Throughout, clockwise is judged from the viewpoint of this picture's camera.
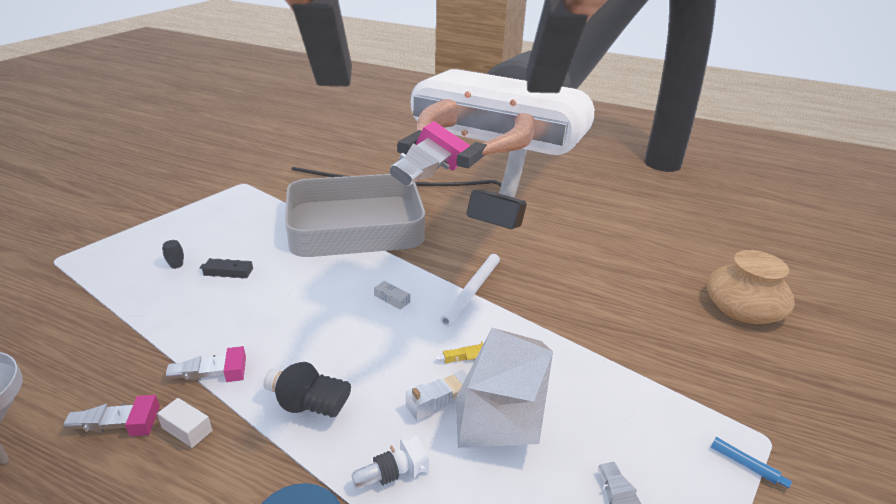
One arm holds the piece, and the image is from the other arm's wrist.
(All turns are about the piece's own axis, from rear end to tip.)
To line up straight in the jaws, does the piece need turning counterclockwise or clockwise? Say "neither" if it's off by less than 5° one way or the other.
Counterclockwise
